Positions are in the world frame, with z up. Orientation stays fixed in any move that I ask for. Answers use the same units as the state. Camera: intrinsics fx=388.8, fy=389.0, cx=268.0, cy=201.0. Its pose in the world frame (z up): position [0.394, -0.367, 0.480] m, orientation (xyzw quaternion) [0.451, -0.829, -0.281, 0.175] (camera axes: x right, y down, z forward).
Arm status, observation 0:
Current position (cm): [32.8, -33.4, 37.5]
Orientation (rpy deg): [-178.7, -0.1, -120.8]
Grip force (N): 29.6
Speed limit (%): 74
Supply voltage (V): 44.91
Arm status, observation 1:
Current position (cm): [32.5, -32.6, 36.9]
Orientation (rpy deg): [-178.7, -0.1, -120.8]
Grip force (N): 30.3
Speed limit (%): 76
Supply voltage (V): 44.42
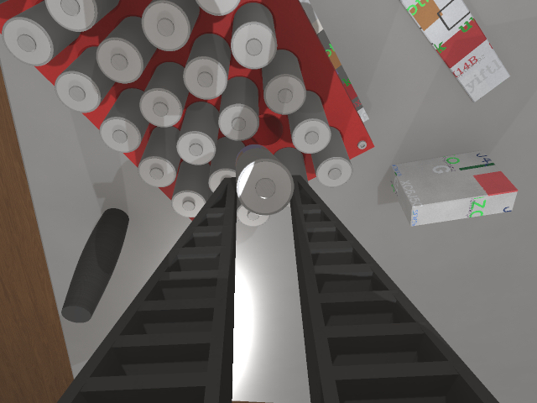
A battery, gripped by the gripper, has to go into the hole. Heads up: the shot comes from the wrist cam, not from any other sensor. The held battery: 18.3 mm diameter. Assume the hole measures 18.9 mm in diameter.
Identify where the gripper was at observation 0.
[32.8, -33.4, 37.5]

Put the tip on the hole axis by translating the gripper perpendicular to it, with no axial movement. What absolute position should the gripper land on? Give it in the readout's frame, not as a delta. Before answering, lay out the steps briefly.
Now at [32.5, -32.6, 36.9]
Move by [-0.3, -0.5, 0.0]
x: 32.5 - 0.3 = 32.2
y: -32.6 - 0.5 = -33.1
z: 36.9 + 0.0 = 36.9
Answer: [32.2, -33.1, 36.9]
